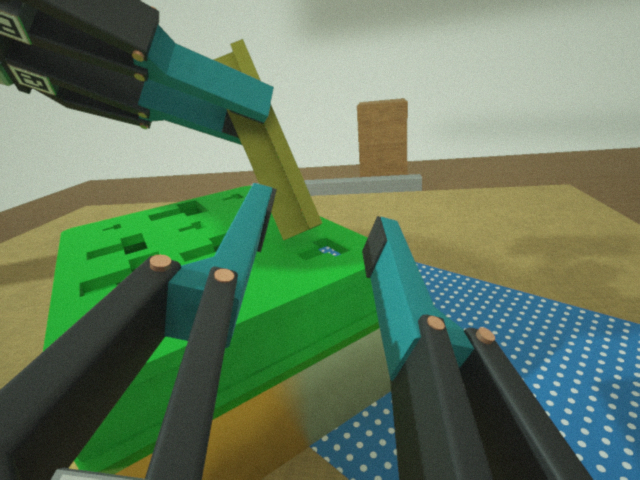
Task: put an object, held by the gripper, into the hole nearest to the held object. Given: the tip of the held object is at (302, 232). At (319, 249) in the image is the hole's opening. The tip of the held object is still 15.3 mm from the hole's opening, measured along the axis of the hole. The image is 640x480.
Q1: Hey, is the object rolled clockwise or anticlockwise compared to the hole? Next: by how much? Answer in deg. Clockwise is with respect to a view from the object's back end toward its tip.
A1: Clockwise, 24°
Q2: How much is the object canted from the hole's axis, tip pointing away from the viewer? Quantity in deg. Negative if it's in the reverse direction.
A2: -24
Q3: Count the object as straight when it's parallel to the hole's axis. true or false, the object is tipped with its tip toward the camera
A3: true
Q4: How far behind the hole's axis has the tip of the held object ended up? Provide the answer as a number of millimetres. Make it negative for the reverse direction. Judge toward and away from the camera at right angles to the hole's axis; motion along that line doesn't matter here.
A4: -5
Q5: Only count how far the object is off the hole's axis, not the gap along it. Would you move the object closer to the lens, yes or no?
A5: No
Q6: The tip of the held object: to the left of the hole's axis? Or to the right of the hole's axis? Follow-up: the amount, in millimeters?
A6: Left, 9 mm
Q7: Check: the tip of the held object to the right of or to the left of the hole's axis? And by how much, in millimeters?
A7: Left, 9 mm
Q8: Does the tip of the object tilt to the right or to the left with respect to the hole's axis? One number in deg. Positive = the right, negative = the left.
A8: 17
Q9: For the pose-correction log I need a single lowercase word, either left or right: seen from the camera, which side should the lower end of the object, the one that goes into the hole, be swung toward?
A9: left
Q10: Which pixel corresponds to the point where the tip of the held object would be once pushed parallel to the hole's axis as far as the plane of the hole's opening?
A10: (305, 254)
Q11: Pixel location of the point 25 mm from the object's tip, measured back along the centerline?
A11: (286, 194)
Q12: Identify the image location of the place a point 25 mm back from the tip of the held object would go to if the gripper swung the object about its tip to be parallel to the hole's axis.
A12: (297, 192)
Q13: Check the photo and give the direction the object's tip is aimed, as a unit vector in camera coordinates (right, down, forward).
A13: [0.40, 0.92, 0.01]
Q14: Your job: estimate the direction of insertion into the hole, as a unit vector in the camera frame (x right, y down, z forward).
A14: [0.10, 0.91, 0.41]
